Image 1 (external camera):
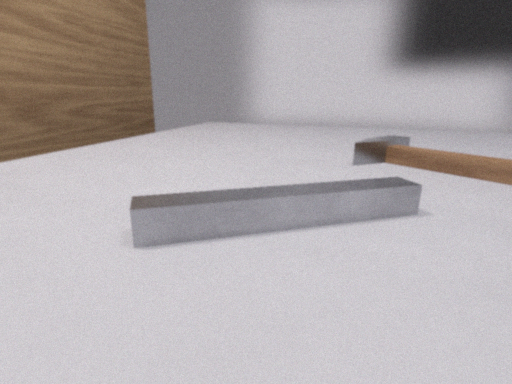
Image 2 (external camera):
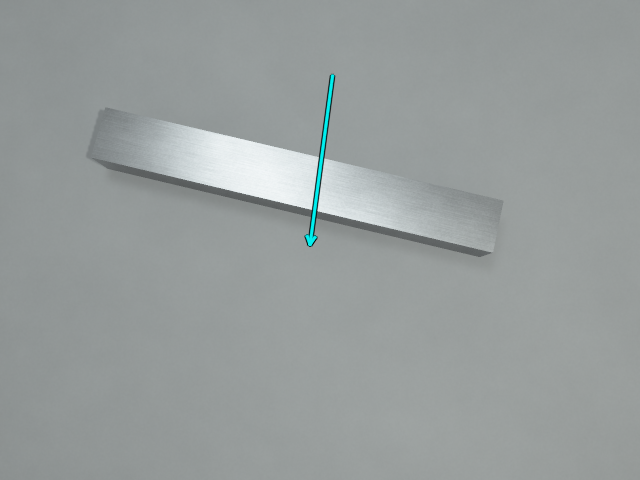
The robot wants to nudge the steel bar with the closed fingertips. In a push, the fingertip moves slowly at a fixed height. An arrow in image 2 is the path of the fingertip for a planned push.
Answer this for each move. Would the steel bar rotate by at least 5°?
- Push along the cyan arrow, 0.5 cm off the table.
Yes.
